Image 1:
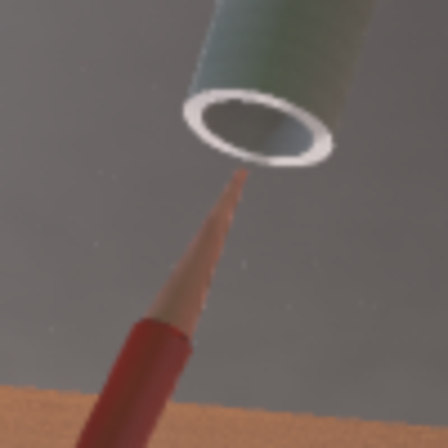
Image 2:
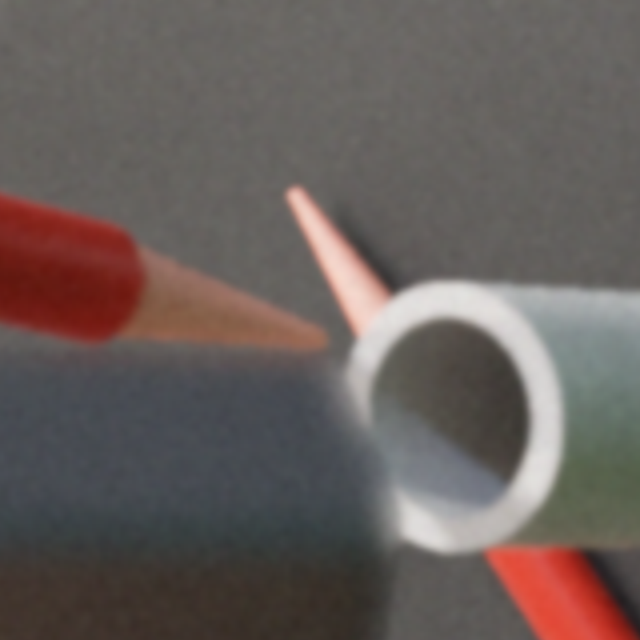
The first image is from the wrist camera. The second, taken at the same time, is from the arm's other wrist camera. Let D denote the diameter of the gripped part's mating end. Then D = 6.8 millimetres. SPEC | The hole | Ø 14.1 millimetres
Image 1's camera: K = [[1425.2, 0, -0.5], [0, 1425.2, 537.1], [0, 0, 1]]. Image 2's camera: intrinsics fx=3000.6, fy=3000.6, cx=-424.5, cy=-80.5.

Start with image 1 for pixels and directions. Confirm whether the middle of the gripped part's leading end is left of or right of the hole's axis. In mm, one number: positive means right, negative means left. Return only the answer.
-0.2
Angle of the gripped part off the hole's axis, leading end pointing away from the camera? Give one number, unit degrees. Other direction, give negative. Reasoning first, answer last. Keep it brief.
If it were straight, the gripped part would be seen about 67° from end-on
It's seen about 68° from end-on
Its back end leans 68 - 67 = 1° away from the camera, so its leading end points toward the camera
Answer: -1
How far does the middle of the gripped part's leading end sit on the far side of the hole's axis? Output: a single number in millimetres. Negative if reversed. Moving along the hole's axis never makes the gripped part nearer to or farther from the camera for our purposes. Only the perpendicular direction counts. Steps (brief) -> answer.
Image 1: leading end at (242, 170), hole at (257, 129)
Image 2: leading end at (319, 339), hole at (447, 416)
Let g be the gap along the axis, d the offset away from image 1's camera, and s the offset to the right in image 1
s ≈ -0.2 mm
In image 1 it looks 5.3 mm out along the axis: 0.91 g + 0.42 d = 5.3
In image 2 it looks 8.8 mm out along the axis: 0.61 g + 0.72 d + 0.34 s = 8.8
Solving: g = 0.2 mm, d = 12.1 mm
Answer: 12.1
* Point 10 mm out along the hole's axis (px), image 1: (233, 205)
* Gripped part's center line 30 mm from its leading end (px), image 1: (144, 376)
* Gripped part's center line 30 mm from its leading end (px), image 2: (42, 269)
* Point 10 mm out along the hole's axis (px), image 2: (354, 414)
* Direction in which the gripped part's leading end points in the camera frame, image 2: [0.77, 0.24, 0.60]
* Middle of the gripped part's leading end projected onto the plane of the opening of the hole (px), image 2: (321, 339)
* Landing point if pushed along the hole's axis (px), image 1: (243, 168)
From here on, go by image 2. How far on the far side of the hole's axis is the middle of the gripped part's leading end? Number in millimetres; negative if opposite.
11.1
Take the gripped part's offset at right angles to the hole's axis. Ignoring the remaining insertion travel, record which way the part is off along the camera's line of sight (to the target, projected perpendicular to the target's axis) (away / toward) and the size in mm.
Away, 11.1 mm
